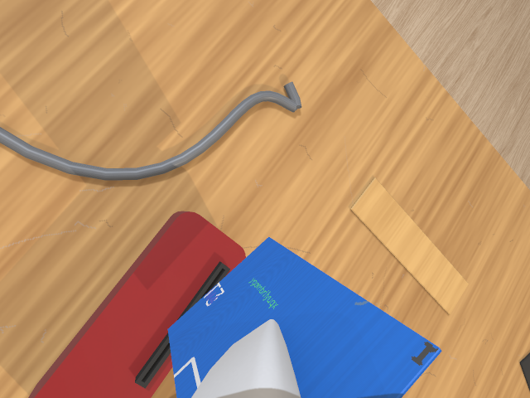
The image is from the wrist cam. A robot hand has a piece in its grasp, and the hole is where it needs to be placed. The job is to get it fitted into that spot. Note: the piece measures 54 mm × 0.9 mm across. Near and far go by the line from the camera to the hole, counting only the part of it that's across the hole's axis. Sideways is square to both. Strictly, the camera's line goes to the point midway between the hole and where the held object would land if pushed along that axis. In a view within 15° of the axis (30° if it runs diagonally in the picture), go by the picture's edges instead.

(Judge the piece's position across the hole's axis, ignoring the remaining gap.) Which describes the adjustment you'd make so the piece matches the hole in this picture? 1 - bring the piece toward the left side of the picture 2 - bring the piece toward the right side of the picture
1

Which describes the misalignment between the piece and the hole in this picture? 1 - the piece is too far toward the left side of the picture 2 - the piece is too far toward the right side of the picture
2

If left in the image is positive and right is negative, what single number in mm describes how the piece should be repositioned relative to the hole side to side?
+20.4 mm

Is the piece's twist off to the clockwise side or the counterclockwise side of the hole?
clockwise

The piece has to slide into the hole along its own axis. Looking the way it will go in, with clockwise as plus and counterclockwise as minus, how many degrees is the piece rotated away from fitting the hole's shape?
+11°

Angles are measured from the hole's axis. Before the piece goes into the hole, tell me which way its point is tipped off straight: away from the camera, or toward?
Toward

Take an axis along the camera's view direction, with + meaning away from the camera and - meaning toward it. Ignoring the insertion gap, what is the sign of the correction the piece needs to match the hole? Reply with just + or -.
+
